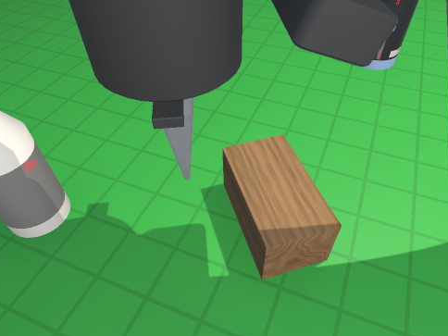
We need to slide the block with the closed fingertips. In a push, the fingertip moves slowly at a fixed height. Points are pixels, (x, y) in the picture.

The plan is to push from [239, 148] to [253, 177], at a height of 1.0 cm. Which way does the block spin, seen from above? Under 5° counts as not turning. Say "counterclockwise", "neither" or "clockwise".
neither
